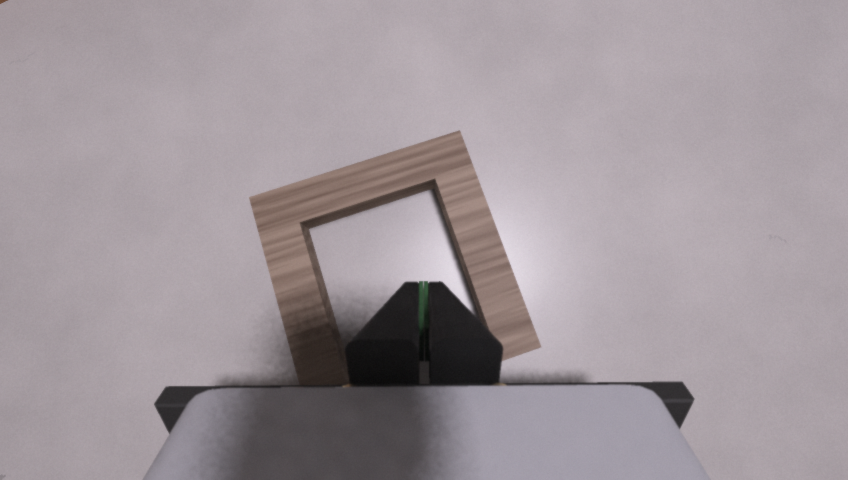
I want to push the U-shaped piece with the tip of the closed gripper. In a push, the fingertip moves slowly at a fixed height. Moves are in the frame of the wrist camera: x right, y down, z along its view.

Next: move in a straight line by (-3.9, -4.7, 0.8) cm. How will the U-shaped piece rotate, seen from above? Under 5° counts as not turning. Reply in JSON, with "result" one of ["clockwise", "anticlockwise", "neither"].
{"result": "neither"}
